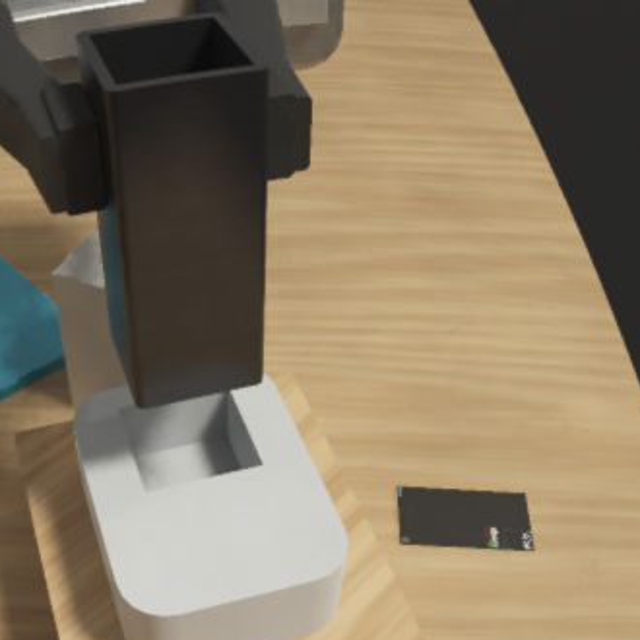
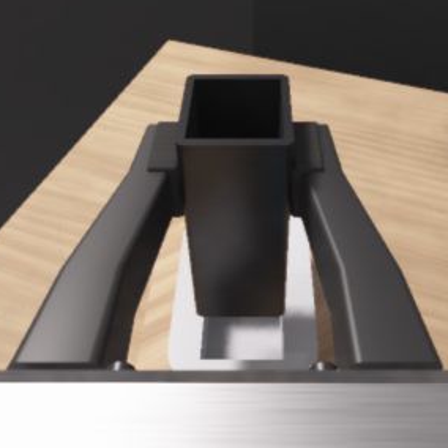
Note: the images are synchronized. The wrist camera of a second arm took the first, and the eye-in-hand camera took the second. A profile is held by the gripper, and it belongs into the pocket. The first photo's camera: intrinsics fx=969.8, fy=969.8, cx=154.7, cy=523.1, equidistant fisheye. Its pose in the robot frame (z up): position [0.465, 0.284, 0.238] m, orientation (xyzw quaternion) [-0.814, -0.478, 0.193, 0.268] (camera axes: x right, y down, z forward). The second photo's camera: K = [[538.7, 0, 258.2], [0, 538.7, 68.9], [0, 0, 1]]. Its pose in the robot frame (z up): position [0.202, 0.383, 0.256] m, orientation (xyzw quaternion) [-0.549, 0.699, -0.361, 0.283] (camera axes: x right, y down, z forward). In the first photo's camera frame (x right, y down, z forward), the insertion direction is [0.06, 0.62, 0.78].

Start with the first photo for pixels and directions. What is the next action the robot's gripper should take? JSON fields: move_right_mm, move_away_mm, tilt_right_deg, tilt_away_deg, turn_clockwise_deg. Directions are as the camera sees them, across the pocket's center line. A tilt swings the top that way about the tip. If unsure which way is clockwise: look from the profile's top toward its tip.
{"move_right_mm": 0.0, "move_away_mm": 0.0, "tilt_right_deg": 0, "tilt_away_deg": 0, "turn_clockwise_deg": 0}

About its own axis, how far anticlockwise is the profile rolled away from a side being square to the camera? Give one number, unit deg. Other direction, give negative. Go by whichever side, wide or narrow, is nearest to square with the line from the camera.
14

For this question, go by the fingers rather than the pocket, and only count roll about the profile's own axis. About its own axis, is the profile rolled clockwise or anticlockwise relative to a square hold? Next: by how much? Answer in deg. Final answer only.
0°
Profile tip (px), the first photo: (184, 354)
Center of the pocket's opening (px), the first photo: (188, 435)
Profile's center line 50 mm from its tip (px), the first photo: (175, 171)
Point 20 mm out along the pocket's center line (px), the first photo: (185, 378)
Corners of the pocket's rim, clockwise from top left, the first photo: (117, 408), (227, 384), (263, 465), (145, 492)
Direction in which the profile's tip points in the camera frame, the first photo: [0.06, 0.62, 0.78]
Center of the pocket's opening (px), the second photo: (242, 319)
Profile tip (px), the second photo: (241, 276)
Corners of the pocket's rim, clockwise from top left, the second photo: (206, 283), (280, 283), (283, 359), (199, 359)
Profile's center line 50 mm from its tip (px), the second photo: (238, 177)
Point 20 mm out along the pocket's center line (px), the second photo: (241, 289)
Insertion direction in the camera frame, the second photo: [0.00, 0.81, 0.58]
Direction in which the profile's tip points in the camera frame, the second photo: [0.00, 0.81, 0.58]
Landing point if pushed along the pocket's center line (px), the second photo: (242, 319)
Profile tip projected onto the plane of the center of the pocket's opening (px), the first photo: (188, 435)
